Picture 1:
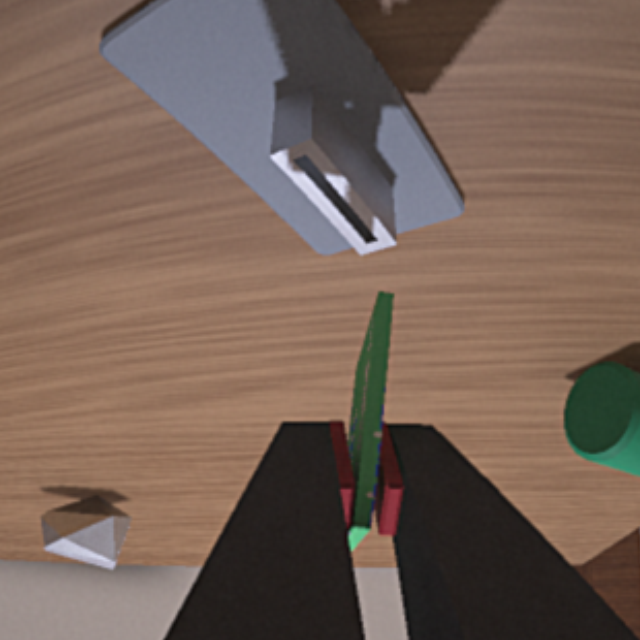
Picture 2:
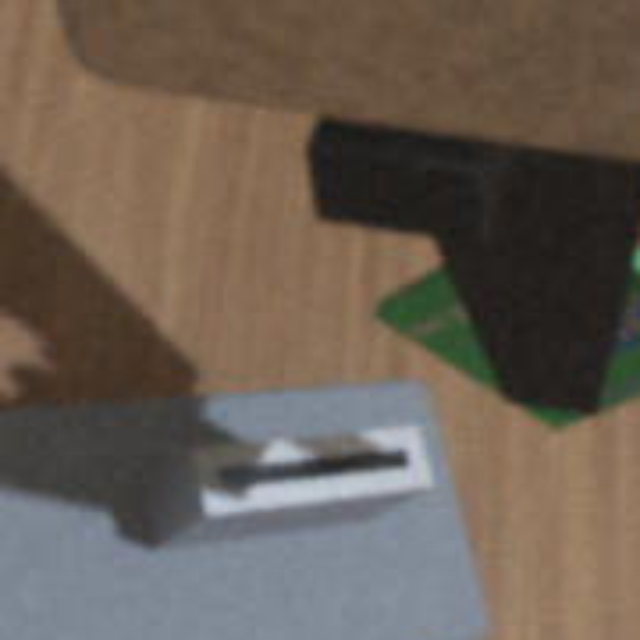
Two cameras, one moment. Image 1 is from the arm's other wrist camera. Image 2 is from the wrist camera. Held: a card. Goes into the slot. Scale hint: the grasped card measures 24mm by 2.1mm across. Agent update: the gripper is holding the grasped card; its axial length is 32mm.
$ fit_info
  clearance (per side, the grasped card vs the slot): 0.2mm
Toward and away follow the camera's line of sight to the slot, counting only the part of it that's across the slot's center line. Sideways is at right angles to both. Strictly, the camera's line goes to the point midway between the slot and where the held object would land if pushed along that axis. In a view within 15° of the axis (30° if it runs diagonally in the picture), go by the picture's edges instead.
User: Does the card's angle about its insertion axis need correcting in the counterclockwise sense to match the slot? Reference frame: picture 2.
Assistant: Yes.

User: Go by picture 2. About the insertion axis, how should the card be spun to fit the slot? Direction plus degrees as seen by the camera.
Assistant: CCW 34.7°

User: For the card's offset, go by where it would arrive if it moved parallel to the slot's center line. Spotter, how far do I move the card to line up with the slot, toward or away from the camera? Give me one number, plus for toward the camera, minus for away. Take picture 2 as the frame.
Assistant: +6 mm

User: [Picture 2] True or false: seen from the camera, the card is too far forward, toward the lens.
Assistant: False

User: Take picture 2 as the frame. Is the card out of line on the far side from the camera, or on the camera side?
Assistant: On the far side from the camera, 6 mm.

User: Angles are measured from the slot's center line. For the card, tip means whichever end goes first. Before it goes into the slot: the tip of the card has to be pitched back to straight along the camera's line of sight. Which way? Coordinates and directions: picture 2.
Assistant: Toward the lens

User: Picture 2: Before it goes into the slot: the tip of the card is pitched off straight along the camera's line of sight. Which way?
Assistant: Away from the lens

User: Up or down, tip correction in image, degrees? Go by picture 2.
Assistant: Down 4.1°
